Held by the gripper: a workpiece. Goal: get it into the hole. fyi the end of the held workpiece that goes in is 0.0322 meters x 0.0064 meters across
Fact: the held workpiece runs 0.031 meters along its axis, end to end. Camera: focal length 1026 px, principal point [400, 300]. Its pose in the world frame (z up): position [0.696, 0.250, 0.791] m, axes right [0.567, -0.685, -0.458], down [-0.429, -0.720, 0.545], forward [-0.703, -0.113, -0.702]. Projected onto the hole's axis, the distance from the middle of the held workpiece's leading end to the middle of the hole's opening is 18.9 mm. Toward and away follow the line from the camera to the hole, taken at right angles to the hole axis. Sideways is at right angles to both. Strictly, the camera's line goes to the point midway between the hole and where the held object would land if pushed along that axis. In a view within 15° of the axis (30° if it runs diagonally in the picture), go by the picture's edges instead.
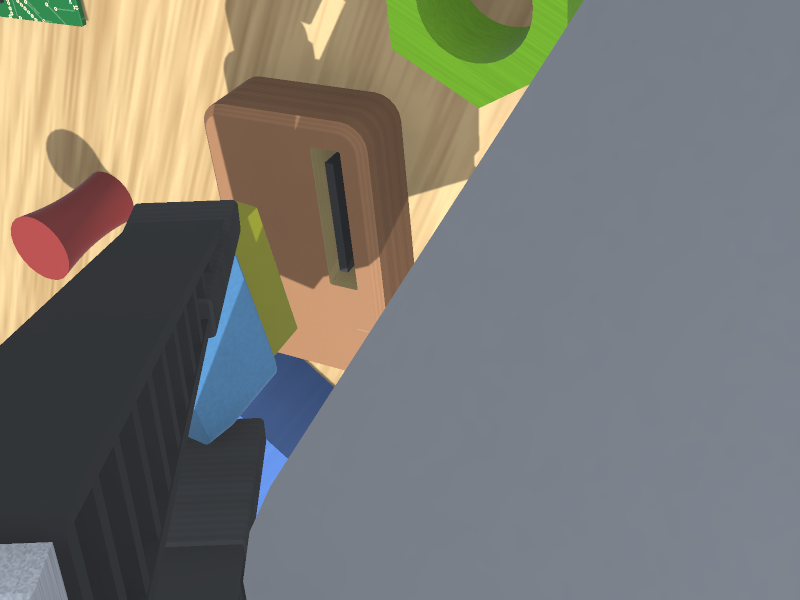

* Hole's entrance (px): [334, 221]
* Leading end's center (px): [266, 266]
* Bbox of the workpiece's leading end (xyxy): [230, 198, 298, 328]
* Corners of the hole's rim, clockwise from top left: [309, 147], [339, 152], [357, 290], [330, 284]
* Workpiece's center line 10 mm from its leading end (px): [234, 300]
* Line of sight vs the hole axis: 45 deg
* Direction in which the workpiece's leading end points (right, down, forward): [0.52, -0.66, 0.54]
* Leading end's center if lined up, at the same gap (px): [284, 270]
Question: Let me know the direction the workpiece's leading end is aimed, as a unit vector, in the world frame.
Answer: [0.20, 0.06, -0.98]
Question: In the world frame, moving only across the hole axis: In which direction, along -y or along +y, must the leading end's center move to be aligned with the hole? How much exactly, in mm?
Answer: -y, 3 mm
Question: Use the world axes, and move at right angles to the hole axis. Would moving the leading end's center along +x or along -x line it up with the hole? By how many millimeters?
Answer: +x, 3 mm
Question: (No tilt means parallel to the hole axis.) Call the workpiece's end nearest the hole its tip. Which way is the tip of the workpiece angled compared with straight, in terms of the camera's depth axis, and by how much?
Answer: Toward the camera, 11°
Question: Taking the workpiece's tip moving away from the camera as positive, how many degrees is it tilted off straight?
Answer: -11°
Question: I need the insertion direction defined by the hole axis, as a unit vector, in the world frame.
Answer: [0.00, 0.00, -1.00]
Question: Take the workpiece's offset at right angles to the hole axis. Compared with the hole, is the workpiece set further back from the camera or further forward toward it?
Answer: Further back
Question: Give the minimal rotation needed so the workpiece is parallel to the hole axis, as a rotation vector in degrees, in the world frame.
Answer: [-3, 11, 0]
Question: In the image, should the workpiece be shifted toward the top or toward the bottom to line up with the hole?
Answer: Toward the bottom
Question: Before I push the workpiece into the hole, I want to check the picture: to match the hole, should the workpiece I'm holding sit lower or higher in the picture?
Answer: lower
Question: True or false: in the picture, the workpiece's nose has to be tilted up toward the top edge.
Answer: False
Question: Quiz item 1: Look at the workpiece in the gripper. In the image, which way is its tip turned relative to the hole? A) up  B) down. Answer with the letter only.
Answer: A
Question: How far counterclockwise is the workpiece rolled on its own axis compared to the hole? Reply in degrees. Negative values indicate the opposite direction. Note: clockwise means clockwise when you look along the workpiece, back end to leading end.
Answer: -1
